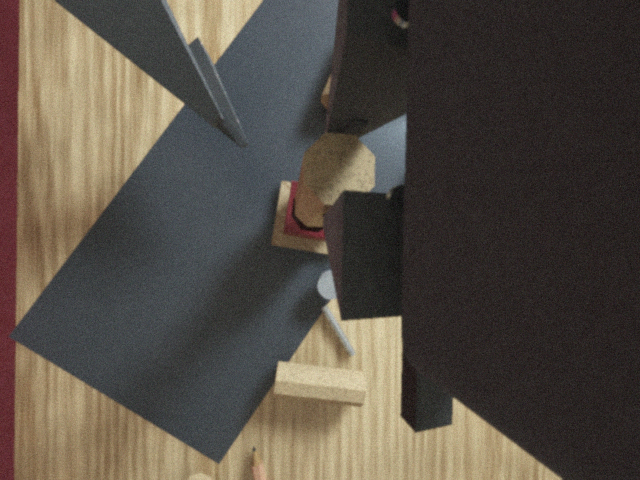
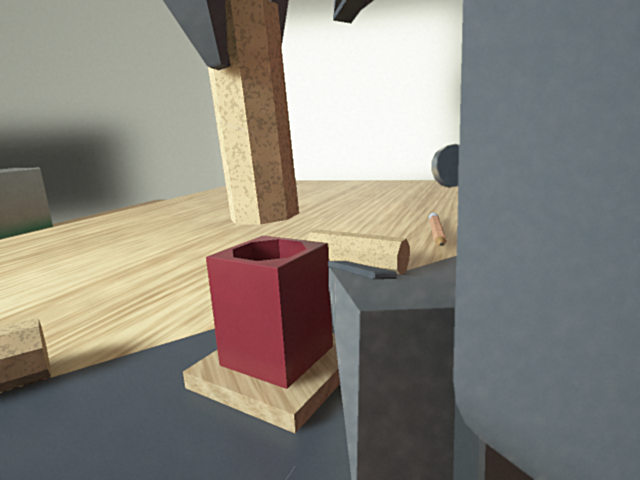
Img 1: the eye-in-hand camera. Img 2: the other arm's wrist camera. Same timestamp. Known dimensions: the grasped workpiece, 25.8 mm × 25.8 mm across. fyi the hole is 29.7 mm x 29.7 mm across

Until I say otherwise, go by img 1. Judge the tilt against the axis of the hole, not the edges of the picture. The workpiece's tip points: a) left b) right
a
